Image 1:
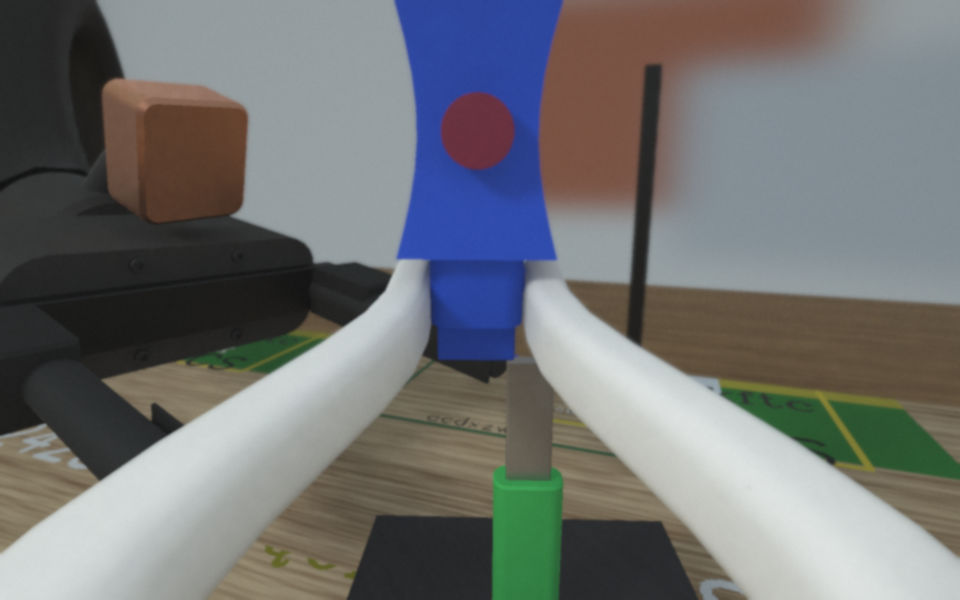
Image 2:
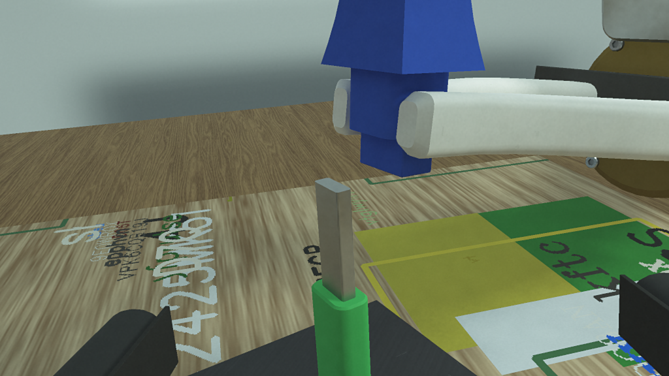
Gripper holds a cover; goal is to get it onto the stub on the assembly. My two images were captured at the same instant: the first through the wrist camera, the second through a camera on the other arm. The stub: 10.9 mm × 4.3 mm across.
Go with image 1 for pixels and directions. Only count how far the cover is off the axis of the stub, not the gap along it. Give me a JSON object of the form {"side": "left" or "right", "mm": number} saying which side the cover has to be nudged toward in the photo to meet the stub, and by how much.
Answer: {"side": "right", "mm": 12.0}
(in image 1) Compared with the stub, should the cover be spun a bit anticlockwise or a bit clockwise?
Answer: clockwise
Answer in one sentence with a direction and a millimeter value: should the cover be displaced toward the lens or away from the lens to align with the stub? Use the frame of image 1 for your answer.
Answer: It should be displaced 10.1 mm away from the lens.
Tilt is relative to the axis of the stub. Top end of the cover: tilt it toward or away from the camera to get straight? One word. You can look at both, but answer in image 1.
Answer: away
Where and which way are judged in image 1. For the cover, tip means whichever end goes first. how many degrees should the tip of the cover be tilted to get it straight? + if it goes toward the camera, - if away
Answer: +5°
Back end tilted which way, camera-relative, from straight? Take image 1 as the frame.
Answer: Toward the camera.
